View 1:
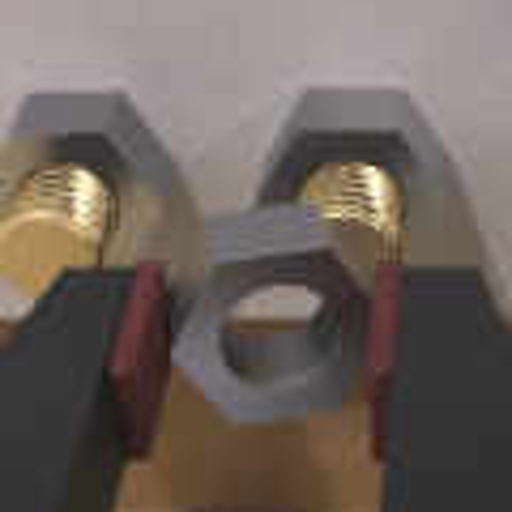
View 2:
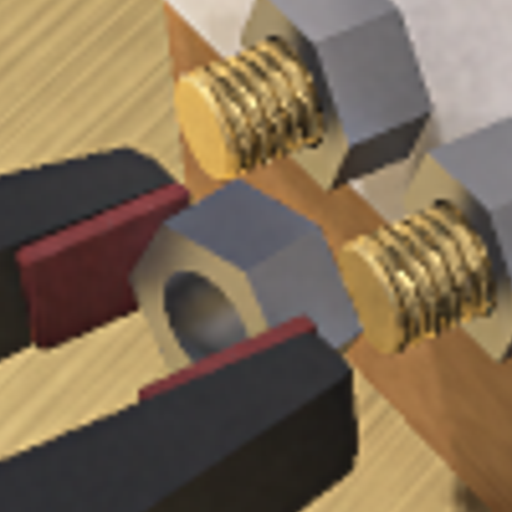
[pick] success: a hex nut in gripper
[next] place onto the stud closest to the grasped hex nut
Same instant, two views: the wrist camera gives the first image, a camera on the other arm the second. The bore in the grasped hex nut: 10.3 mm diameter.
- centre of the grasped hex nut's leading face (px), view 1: (266, 287)
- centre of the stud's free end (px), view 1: (343, 259)
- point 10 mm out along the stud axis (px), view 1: (333, 326)
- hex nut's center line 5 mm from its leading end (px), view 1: (274, 317)
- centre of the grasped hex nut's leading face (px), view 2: (283, 279)
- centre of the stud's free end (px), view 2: (366, 300)
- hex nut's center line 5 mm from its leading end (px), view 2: (239, 307)
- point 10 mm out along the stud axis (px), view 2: (258, 348)
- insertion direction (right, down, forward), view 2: [0.85, -0.37, 0.38]
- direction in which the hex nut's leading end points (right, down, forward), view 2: [0.69, -0.44, 0.58]
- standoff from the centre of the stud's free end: 4 mm
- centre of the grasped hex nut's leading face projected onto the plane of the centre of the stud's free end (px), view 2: (326, 260)
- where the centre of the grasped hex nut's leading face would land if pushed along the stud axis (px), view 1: (272, 262)

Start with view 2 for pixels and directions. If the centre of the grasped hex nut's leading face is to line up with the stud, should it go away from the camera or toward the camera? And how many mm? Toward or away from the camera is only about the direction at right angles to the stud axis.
toward, 5 mm

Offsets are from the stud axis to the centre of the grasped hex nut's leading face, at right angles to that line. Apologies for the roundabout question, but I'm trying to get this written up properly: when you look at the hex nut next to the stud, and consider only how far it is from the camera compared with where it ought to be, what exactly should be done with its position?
Move it closer to the camera

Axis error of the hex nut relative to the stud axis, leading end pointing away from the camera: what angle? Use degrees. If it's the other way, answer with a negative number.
13

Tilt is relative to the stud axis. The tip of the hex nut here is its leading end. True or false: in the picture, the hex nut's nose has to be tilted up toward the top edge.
False
